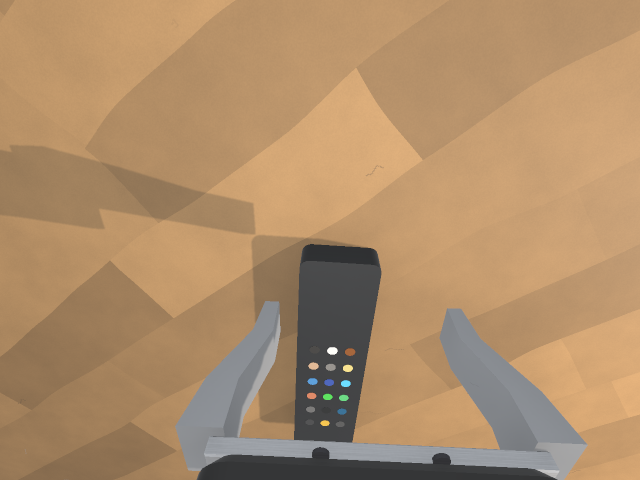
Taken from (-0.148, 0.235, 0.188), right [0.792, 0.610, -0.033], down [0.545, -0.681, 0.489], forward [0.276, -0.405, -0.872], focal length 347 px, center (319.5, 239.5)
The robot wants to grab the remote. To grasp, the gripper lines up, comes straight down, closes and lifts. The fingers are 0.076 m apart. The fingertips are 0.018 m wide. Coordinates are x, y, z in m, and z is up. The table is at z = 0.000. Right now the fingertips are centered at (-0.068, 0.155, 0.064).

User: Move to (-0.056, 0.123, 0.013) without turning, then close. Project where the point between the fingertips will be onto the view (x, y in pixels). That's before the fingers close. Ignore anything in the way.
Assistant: (336, 303)

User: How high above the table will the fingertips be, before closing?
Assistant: 0.013 m

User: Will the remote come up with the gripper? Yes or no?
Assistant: Yes
